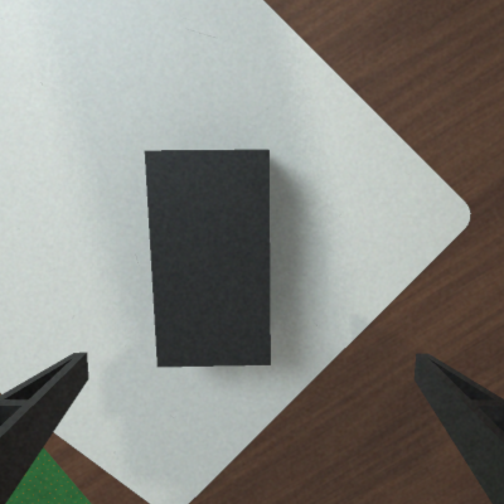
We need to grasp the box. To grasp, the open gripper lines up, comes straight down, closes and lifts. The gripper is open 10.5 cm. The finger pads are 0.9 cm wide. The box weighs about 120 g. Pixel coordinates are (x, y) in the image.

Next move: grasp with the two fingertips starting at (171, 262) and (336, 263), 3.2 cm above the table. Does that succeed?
No
